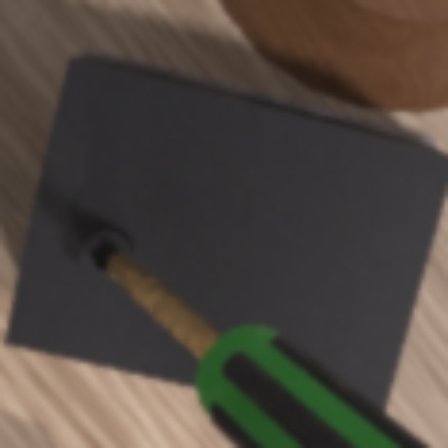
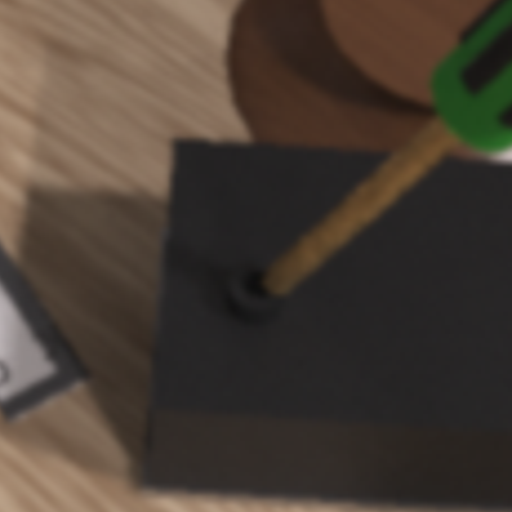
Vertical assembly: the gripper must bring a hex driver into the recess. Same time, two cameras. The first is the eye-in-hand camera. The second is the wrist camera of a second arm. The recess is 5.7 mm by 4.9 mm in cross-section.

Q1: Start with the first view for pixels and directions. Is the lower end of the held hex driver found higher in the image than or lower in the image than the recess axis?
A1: Lower

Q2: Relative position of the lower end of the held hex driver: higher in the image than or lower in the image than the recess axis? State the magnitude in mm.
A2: Lower, 1 mm

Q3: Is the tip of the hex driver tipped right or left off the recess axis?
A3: Left

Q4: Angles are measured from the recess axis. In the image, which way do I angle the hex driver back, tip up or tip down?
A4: Tip down

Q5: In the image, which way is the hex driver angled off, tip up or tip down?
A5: Tip up

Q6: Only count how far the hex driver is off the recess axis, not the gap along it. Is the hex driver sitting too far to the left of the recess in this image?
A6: No

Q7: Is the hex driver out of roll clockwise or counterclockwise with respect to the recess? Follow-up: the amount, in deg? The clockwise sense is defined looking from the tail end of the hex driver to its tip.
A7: Hard to tell from this view: probably between 3 degrees clockwise and 31 degrees counterclockwise. A closer look or another angle would help.
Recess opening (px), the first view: x=106, y=256
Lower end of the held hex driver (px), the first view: x=119, y=264
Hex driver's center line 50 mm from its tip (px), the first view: x=223, y=358
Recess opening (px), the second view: x=257, y=284
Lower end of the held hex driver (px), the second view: x=274, y=282
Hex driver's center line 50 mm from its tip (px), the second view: x=444, y=133
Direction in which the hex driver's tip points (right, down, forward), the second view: [-0.33, 0.43, 0.84]
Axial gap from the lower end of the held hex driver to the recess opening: 2 mm
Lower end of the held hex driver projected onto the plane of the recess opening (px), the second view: x=273, y=288
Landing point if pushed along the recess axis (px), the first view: x=119, y=263

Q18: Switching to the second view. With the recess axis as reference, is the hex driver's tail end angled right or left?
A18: Right

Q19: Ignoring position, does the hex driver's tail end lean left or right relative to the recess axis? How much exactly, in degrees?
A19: Right, 23 degrees
